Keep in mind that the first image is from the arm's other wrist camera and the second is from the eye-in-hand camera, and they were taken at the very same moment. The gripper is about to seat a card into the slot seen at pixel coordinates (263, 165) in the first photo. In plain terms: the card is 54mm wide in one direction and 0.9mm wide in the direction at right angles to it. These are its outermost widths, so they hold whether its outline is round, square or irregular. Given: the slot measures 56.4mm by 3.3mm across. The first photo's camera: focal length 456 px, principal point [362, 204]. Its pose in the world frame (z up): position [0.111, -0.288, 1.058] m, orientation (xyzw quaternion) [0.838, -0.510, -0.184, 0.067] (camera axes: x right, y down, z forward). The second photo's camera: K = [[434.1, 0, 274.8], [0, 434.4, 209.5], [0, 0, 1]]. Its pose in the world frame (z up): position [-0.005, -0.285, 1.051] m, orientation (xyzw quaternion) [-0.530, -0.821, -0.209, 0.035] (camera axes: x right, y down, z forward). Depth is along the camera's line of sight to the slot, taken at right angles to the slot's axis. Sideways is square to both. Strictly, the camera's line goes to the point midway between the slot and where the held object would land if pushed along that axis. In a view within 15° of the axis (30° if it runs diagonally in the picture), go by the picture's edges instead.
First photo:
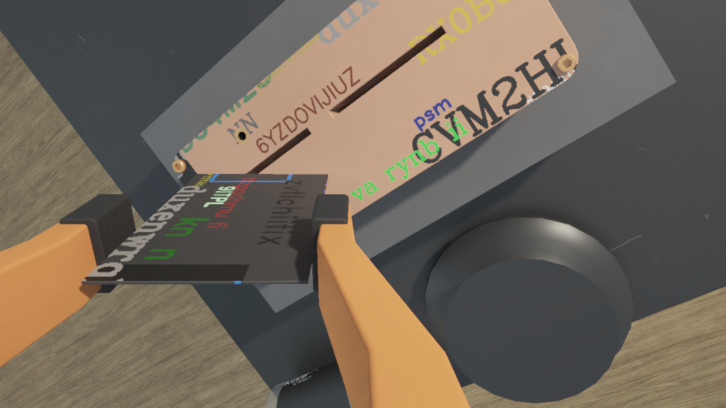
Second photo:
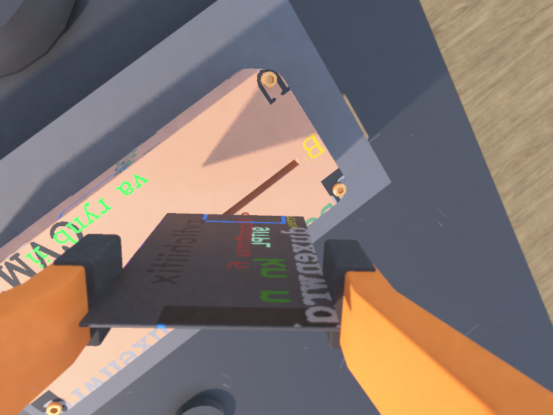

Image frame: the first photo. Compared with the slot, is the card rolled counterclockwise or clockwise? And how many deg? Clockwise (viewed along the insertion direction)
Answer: clockwise, 37°

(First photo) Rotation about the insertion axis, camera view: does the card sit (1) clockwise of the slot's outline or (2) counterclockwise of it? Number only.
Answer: 1

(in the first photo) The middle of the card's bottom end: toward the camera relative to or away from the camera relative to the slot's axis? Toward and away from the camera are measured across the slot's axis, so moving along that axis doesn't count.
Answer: toward

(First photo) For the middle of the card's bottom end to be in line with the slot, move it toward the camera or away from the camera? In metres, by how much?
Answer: away, 0.0081 m

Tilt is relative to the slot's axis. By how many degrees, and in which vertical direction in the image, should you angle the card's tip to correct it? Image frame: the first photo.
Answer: 10° down

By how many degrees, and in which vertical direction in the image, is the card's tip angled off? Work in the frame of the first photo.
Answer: 10° up

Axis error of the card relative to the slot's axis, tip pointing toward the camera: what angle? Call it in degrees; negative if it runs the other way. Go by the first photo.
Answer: -12

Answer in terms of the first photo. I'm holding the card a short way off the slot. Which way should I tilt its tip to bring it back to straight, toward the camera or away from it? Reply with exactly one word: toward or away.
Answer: toward
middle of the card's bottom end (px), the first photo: [263, 174]
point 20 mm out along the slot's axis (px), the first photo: [242, 175]
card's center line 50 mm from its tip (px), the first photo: [232, 222]
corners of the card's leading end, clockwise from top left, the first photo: [201, 173], [324, 173], [324, 175], [201, 175]
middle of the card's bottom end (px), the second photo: [235, 215]
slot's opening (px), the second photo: [247, 199]
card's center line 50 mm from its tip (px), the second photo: [225, 262]
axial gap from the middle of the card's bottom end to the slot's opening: 0.0185 m
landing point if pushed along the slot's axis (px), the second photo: [227, 202]
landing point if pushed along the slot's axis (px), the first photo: [281, 164]
